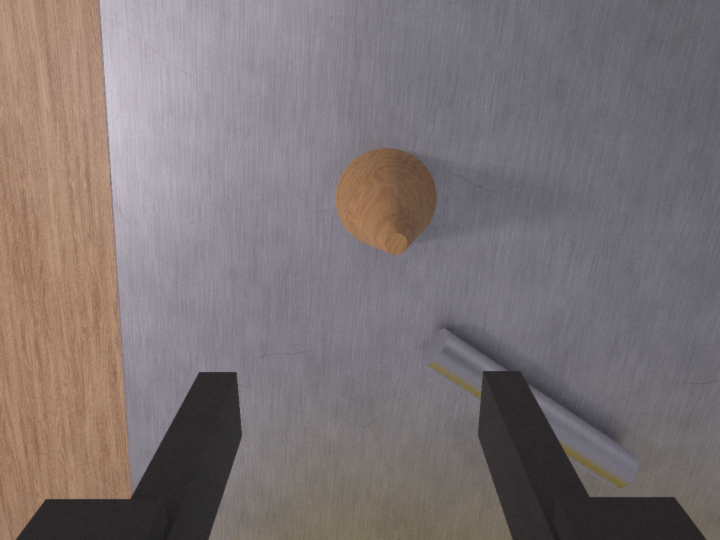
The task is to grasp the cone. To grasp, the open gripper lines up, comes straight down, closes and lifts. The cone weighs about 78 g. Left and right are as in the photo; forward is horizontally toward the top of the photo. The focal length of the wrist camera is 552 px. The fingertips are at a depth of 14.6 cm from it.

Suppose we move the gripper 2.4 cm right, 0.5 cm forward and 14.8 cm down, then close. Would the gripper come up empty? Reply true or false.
false

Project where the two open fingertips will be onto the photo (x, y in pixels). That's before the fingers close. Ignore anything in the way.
(345, 234) and (467, 234)

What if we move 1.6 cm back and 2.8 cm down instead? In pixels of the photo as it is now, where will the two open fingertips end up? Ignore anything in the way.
(261, 396) and (457, 396)

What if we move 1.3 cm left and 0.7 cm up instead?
(181, 418) and (432, 417)
